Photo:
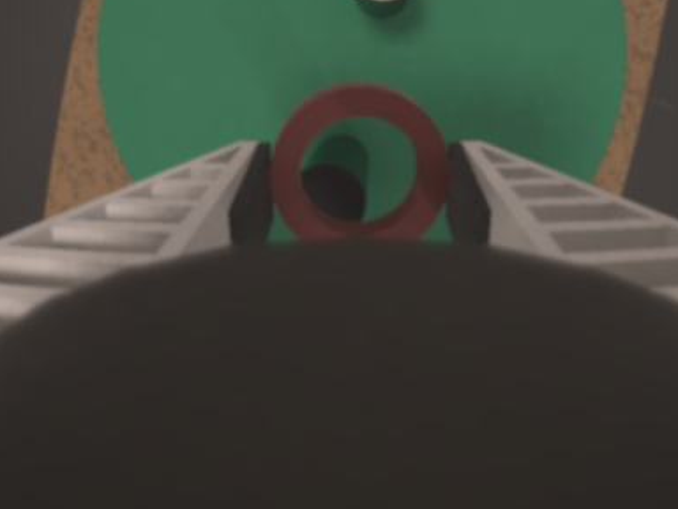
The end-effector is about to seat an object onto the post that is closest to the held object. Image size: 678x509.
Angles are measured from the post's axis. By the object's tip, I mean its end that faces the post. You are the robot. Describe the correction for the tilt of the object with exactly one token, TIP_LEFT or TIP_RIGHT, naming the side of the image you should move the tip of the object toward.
TIP_RIGHT
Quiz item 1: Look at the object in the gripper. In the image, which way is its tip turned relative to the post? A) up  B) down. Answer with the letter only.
A
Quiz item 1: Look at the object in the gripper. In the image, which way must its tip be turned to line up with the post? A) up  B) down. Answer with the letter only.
B
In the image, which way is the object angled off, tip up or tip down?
Tip up
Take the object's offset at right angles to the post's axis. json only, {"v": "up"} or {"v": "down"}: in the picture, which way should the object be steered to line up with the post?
{"v": "down"}
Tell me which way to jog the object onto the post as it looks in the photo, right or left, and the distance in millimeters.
Left, 8 millimeters
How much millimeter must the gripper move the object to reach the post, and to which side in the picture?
8 mm to the left
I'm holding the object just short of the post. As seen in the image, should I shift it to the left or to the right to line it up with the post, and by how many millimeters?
To the left, 8 mm
